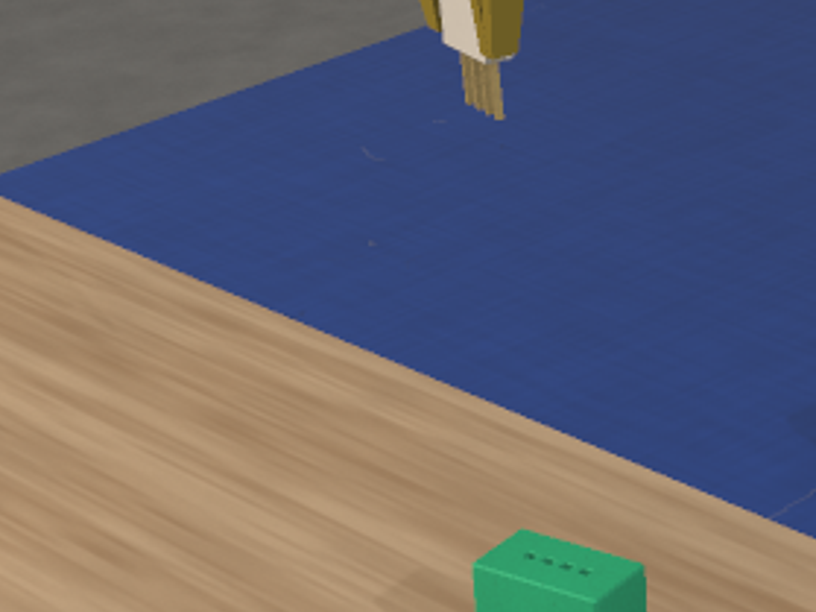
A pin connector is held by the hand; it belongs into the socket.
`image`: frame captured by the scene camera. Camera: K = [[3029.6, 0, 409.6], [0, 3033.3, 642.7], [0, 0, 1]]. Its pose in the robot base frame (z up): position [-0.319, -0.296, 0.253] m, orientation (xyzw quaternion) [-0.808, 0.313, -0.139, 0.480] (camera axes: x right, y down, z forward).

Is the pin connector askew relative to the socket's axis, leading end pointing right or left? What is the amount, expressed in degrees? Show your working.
Leading end at [484, 111]
10 mm back along its center line: [477, 46]
If it were straight, that would be at [480, 47]
The difference has a component of 2.8 px left
At about 6.73 px/mm, that's 2.8 / 6.73 = 0.4 mm
Its top leans asin(0.4 / 10) = 2° that way, so its leading end points right
=> right, 2 deg

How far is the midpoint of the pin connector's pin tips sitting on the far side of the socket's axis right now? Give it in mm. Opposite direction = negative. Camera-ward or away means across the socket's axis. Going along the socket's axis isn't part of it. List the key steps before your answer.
Leading end at [484, 111], socket at [557, 563]
Gap along the axis ≈ 69.6 mm
Pushed straight in, it lands at [512, 520]
Its miss has a component of 45.2 px to the far side
Scale that way ≈ 2.98 px/mm
Offset = 45.2 / 2.98 = 15.2 mm
=> 15.2

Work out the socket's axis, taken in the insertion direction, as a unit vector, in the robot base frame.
[0.00, 0.00, -1.00]

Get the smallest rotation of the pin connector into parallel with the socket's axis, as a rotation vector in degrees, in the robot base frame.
[4, 0, 0]

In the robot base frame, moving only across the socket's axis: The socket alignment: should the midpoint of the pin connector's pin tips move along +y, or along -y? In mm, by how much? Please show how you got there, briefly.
Move right ≈ 6.8 mm, along [0.76, -0.64, 0.00]
Move to the far side ≈ -15.2 mm, along [0.64, 0.76, 0.00]
y: 6.8 × -0.64 + -15.2 × 0.76 = -15.9 mm
=> -y, 15.9 mm

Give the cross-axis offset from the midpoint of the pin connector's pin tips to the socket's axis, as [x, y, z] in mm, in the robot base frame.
[-4.6, -16.0, 0.0]

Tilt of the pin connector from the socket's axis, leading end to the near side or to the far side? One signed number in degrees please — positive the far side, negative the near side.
-4

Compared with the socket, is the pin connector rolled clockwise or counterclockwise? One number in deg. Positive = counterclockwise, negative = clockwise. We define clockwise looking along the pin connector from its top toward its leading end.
-28

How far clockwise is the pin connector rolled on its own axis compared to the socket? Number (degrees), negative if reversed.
28

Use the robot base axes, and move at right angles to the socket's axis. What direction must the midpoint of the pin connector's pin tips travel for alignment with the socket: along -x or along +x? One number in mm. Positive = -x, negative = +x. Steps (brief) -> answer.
Move right ≈ 6.8 mm, along [0.76, -0.64, 0.00]
Move to the far side ≈ -15.2 mm, along [0.64, 0.76, 0.00]
x: 6.8 × 0.76 + -15.2 × 0.64 = -4.6 mm
=> 4.6
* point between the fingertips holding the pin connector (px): [472, 39]
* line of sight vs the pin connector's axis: 73 deg
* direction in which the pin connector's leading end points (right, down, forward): [0.12, 0.89, 0.44]
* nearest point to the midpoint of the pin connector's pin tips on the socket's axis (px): [533, 144]
